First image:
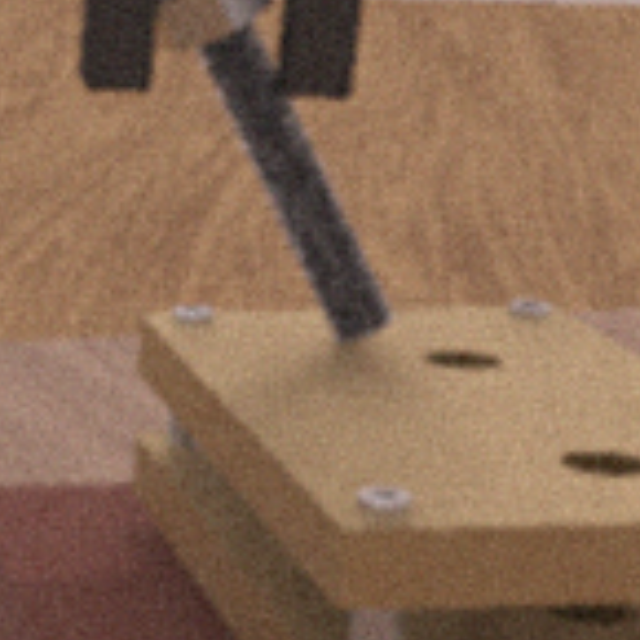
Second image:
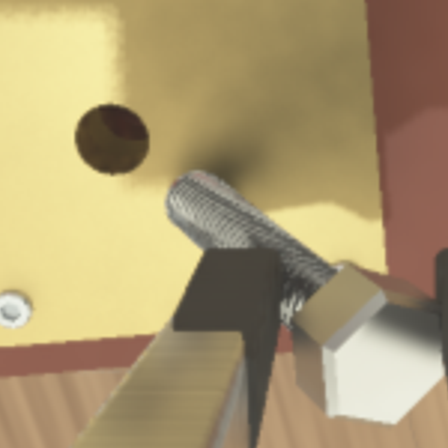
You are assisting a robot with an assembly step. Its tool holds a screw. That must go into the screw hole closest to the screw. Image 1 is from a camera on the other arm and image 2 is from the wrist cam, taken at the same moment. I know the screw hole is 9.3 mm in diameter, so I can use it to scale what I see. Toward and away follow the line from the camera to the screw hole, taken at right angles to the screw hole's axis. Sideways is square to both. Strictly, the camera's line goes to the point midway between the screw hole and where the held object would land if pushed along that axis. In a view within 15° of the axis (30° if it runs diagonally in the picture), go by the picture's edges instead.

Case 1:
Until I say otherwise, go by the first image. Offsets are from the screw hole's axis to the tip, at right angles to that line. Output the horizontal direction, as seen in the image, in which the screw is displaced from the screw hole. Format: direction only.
left

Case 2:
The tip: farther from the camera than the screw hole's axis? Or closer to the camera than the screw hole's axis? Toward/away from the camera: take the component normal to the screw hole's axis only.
Farther

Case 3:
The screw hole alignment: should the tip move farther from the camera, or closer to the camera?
Closer

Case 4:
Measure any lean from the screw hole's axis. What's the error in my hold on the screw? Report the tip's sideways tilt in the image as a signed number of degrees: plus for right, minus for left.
27°

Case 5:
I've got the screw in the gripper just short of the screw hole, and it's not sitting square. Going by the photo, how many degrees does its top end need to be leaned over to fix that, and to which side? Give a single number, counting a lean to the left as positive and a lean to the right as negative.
-27°

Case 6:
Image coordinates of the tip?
[365, 330]

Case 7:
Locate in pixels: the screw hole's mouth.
[462, 360]

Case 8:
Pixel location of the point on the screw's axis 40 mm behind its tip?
[223, 32]

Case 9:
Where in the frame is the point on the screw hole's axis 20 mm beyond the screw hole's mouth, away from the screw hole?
[475, 192]

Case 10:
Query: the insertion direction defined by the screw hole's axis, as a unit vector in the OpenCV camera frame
[-0.01, 0.96, 0.26]

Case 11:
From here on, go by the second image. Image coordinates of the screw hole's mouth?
[112, 139]

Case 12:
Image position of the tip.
[193, 199]

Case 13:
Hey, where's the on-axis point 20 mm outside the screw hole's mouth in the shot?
[77, 191]

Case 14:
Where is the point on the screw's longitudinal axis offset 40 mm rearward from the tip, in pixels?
[348, 329]

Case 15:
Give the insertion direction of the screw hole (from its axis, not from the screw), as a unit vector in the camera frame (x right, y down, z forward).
[-0.03, -0.31, 0.95]

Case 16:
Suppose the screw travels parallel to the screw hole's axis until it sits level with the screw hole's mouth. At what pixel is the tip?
[195, 194]

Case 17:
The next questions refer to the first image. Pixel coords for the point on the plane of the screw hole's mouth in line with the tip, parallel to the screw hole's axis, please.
[364, 345]
